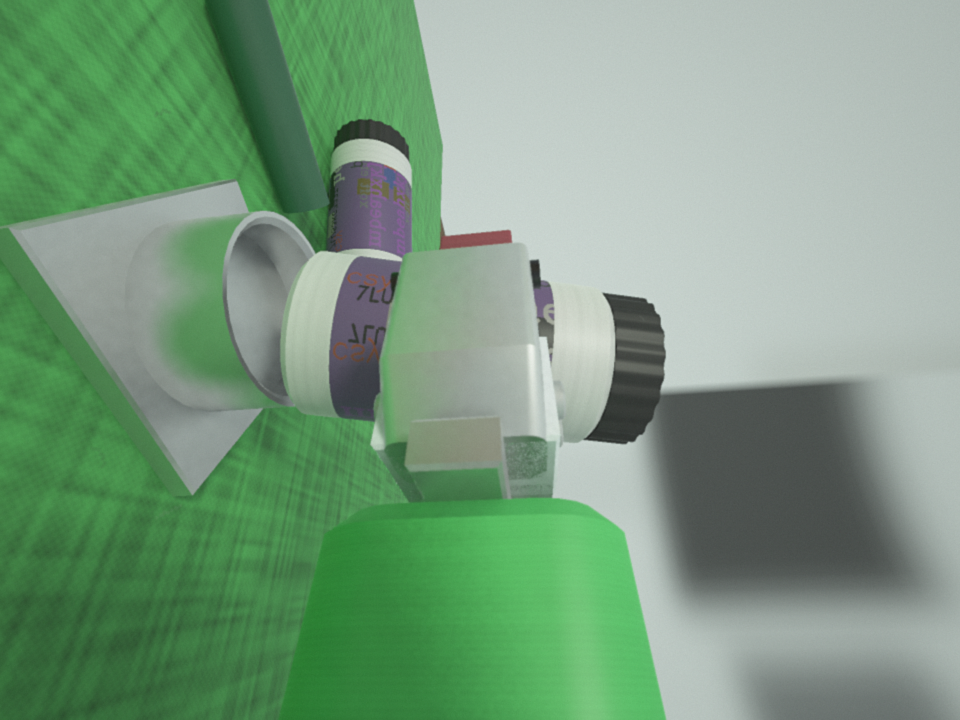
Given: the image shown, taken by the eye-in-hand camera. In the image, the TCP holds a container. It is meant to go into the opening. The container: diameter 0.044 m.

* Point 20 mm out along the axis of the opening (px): x=358, y=305
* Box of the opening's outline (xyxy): [231, 223, 330, 395]
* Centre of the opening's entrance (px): x=291, y=311
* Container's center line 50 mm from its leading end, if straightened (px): x=495, y=317
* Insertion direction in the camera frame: [-0.99, 0.07, 0.08]
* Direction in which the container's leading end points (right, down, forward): [-0.99, -0.12, -0.06]
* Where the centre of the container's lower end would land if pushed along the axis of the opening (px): x=281, y=335

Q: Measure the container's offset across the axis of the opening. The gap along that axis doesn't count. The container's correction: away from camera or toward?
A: Away from the camera.

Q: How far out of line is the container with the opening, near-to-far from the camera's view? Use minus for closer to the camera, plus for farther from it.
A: -6.6 mm
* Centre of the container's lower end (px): x=313, y=332
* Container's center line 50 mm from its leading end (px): x=494, y=354

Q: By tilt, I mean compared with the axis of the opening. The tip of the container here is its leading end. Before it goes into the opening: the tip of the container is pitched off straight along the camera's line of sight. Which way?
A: Toward the lens

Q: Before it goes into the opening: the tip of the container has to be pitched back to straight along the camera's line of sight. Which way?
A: Away from the lens

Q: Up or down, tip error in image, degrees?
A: Up 12°
